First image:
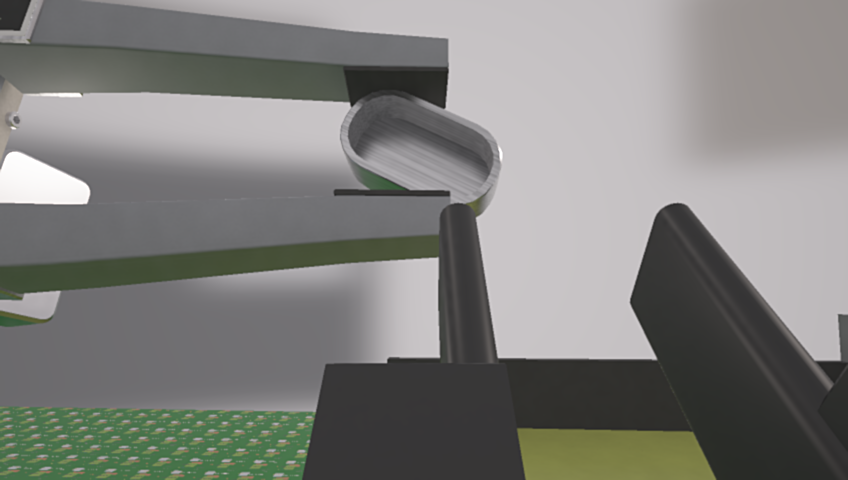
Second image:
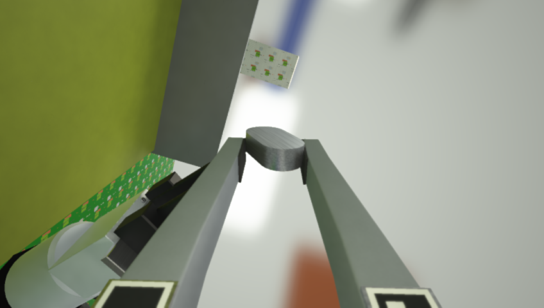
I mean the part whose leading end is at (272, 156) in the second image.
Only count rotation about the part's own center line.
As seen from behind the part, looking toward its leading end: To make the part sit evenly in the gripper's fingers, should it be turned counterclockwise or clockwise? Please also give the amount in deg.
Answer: Clockwise, 28 degrees
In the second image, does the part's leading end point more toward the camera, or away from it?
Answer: Away
